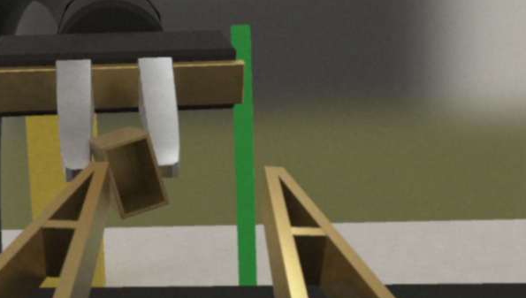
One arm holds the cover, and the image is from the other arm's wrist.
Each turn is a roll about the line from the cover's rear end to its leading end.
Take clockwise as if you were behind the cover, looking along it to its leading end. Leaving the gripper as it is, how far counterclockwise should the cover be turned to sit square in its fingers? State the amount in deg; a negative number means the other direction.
14
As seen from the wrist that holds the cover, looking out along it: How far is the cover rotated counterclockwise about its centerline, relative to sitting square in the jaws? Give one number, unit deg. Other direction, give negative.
-14
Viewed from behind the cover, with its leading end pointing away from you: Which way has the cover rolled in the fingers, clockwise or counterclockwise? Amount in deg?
Clockwise, 14 deg
